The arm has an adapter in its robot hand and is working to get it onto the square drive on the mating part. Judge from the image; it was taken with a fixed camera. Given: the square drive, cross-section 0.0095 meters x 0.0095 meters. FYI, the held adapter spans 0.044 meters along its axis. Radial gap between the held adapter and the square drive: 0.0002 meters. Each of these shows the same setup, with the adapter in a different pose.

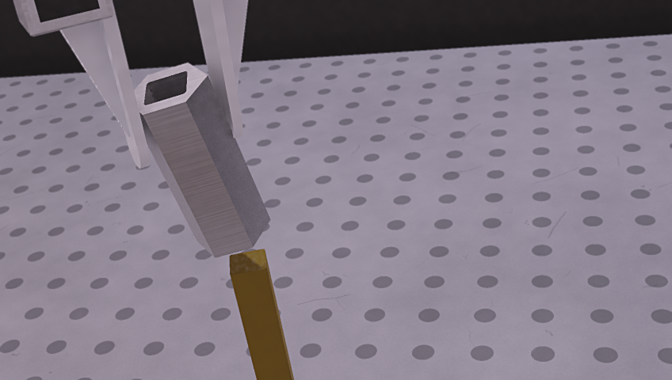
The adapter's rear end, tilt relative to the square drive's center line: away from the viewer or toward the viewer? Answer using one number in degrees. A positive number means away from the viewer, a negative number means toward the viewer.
-7
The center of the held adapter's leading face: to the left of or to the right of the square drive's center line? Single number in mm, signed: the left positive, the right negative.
1.5

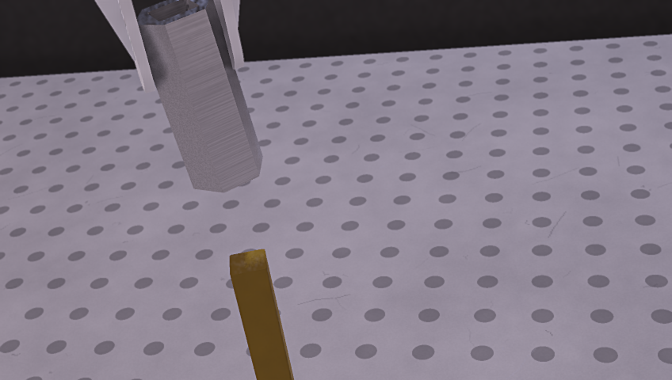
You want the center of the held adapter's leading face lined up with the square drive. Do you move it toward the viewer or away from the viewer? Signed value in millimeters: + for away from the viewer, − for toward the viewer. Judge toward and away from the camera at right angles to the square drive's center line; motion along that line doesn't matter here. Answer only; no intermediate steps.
-7.2

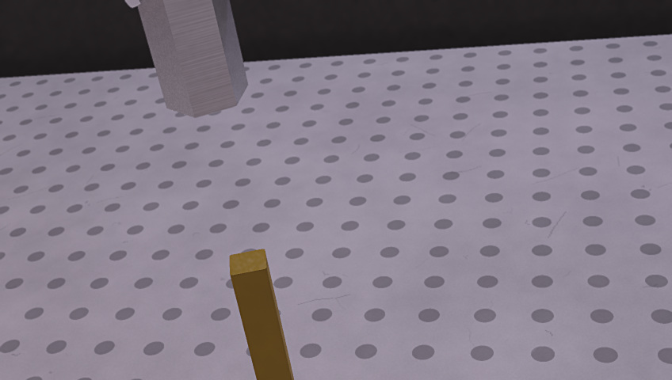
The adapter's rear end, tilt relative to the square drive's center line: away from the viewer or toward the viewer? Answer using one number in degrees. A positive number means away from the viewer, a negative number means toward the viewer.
-4
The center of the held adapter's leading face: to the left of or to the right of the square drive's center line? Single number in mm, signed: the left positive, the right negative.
0.1

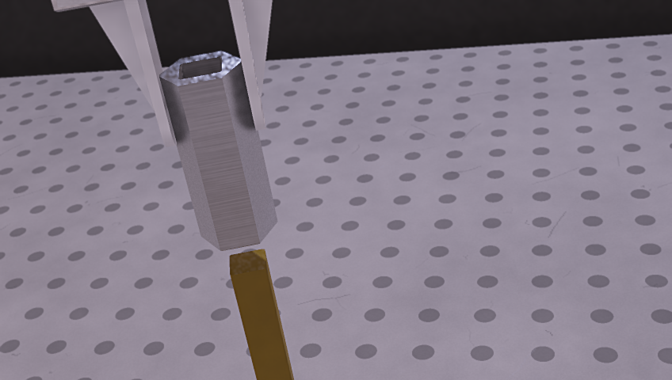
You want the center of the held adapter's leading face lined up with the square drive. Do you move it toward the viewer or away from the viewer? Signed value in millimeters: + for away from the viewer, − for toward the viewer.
0.1
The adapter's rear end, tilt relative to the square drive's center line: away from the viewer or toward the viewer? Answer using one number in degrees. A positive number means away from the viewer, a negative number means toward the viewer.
0
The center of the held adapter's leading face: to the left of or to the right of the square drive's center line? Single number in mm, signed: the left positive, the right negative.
0.1

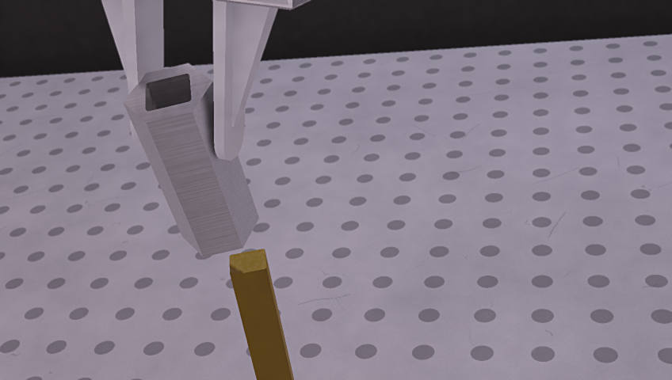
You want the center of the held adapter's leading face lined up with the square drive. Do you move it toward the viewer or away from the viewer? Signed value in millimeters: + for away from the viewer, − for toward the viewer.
1.8
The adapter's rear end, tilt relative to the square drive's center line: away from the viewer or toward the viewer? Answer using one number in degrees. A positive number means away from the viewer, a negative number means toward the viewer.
-15
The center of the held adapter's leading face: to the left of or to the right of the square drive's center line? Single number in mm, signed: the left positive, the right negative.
4.5

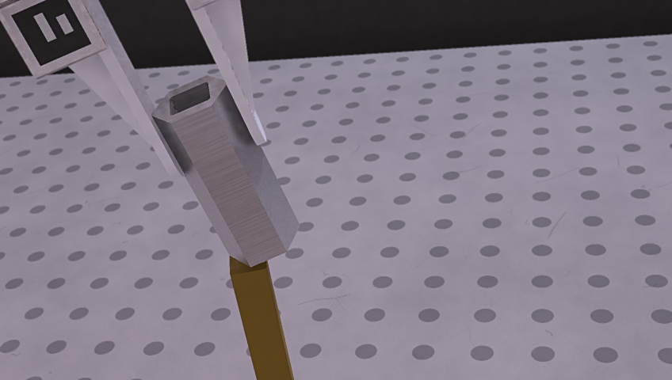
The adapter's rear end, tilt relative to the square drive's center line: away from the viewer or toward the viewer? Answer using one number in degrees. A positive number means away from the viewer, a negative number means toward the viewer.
-2
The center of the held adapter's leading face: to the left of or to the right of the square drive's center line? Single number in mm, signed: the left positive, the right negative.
-5.5

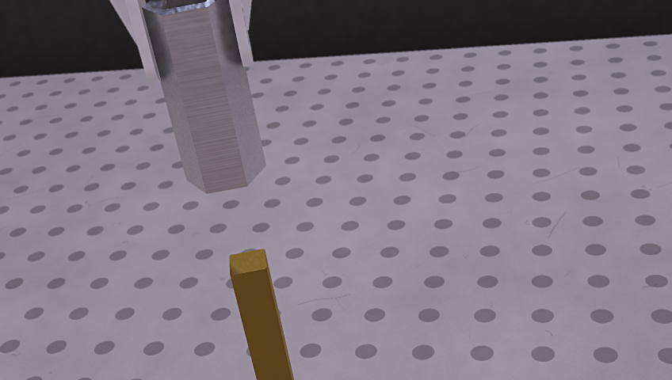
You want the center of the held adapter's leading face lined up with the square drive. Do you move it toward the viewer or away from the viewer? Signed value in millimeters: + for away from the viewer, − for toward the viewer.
0.0
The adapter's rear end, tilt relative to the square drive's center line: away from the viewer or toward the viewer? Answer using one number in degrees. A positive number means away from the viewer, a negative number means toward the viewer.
0
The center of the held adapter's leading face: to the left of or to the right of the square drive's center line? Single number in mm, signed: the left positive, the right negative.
0.0

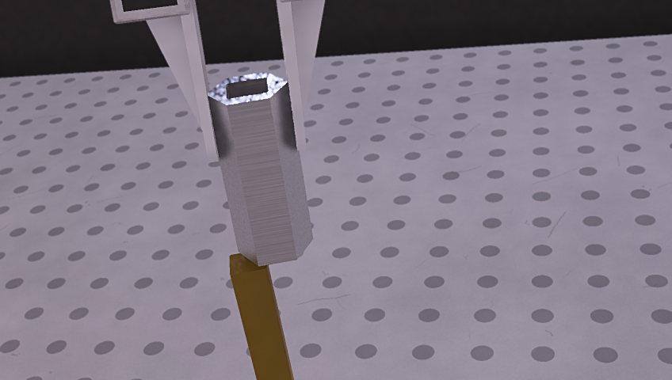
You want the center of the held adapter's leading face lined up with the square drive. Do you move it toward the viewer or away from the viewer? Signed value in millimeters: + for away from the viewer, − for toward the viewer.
-1.1
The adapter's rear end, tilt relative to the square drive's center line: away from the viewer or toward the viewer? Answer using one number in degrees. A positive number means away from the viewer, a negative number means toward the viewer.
1
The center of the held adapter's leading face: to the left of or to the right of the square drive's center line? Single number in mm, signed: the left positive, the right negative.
-8.0
